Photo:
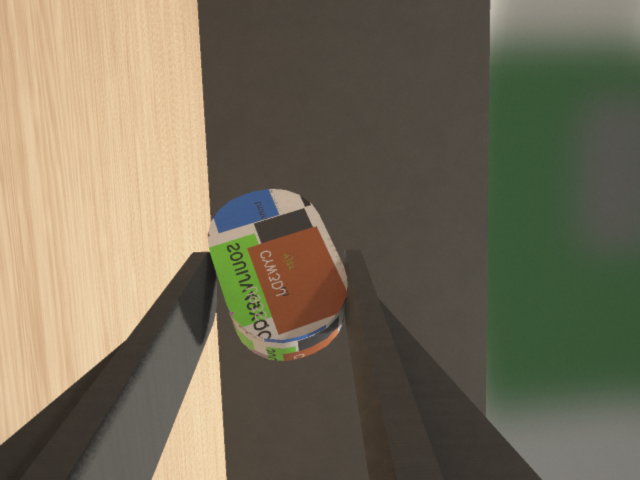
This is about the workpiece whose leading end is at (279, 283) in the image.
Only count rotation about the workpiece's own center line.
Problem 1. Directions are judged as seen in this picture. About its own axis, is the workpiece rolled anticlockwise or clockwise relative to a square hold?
Anticlockwise

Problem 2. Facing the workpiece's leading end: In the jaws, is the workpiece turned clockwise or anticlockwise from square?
Clockwise

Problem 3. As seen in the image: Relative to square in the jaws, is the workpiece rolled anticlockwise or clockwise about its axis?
Anticlockwise

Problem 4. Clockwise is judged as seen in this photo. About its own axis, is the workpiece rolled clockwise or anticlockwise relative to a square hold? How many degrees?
Anticlockwise, 20 degrees
